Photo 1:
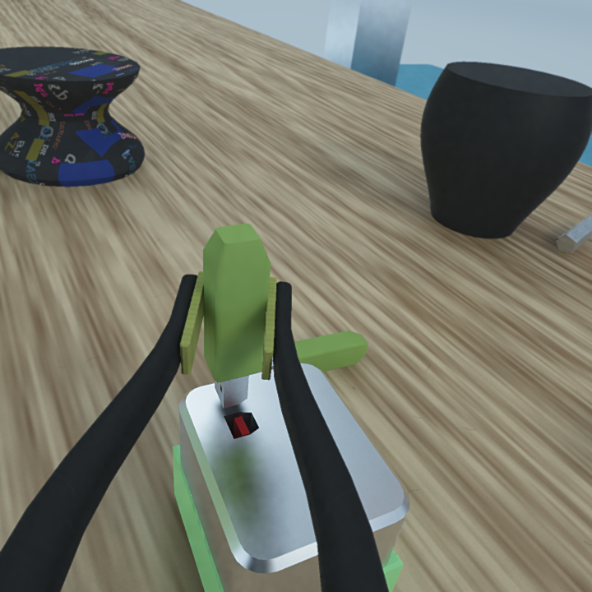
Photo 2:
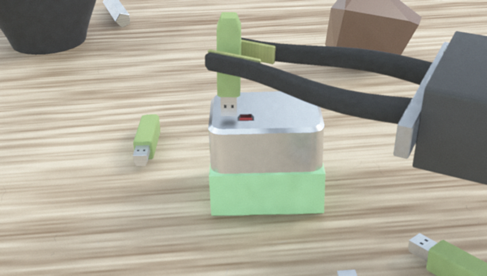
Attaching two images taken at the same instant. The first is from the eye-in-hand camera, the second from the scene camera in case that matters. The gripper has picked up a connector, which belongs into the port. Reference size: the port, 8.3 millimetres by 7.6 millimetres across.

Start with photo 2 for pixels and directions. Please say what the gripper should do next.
Swing the connector's rear end 2 deg left, pivoting on its tip. Shift the connector 8.4 mm right. Then push it straight in.
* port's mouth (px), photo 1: (242, 423)
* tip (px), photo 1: (231, 395)
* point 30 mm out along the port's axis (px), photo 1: (248, 336)
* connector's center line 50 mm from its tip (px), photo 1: (237, 239)
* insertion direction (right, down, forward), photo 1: [-0.11, 0.82, 0.56]
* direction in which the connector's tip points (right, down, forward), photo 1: [-0.10, 0.80, 0.60]
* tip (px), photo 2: (228, 113)
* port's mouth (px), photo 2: (245, 117)
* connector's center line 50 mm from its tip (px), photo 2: (228, 18)
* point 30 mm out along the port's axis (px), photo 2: (244, 62)
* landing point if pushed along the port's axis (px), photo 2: (229, 117)
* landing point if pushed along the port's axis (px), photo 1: (231, 402)
